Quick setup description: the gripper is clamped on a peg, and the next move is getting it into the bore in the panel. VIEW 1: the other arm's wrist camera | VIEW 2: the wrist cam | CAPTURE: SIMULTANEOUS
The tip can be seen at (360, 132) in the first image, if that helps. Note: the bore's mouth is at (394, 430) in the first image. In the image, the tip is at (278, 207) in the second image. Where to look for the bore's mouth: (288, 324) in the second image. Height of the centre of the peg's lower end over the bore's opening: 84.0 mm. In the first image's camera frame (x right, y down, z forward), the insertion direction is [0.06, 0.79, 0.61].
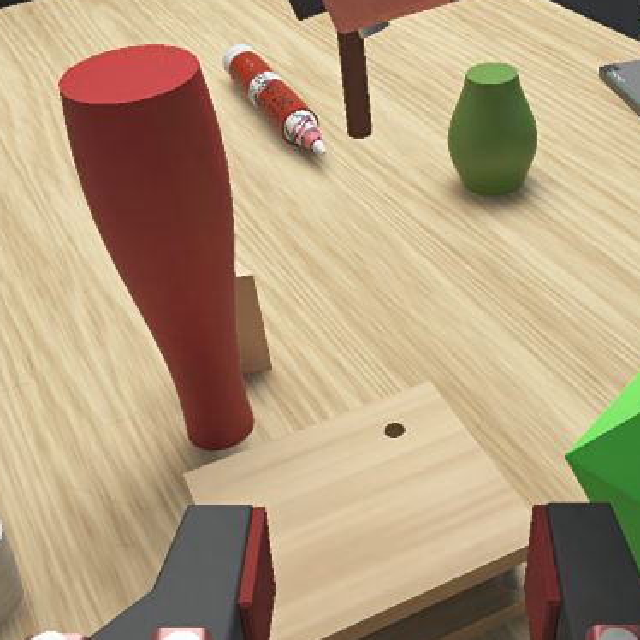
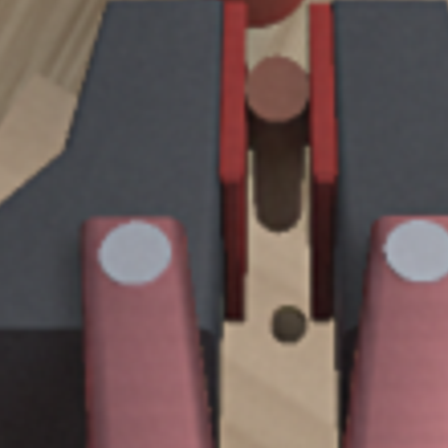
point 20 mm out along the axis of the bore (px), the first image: (388, 369)
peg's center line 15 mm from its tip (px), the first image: (352, 59)
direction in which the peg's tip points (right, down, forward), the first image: [0.06, 0.77, 0.64]
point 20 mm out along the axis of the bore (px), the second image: (293, 300)
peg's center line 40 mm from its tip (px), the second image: (277, 107)
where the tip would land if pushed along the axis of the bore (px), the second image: (264, 339)
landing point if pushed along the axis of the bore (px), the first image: (393, 441)
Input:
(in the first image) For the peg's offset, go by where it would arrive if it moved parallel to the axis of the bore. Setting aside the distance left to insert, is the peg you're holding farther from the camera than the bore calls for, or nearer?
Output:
Nearer
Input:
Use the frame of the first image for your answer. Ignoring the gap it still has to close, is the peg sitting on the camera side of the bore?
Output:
Yes
